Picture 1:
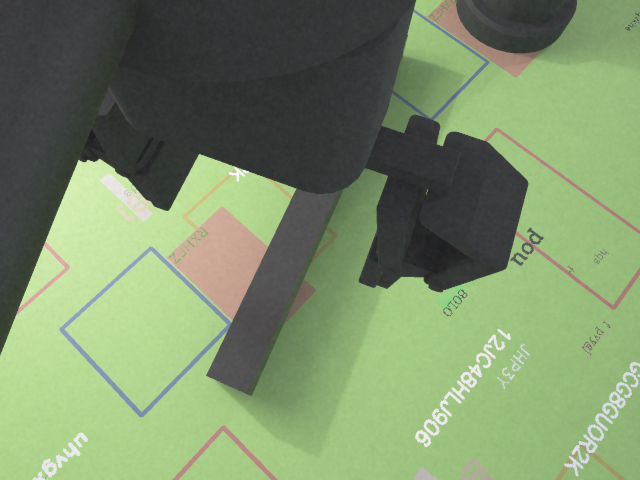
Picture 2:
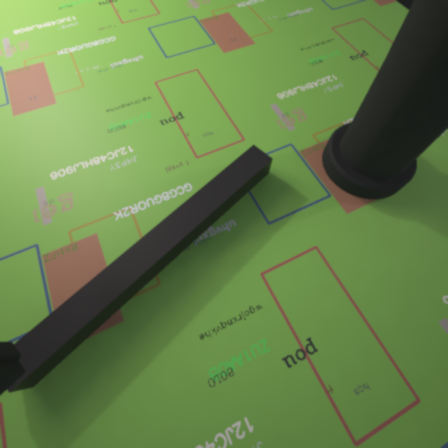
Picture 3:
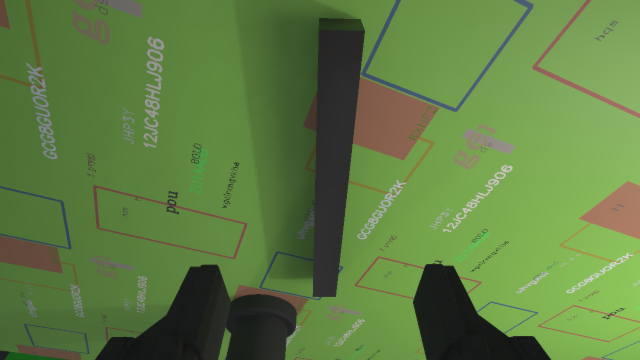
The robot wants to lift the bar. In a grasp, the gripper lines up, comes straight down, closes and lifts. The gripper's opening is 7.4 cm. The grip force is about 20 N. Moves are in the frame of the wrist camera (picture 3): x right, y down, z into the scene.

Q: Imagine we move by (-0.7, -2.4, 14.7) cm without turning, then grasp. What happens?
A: It's held firmly, and lifts cleanly.

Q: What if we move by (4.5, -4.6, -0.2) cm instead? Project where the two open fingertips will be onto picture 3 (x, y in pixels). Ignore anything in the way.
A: (342, 164) and (537, 164)

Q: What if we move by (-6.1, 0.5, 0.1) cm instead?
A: (68, 295) and (259, 295)

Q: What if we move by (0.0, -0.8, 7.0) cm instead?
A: (259, 234) and (382, 233)

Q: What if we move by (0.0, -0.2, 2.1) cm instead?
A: (239, 265) and (403, 264)
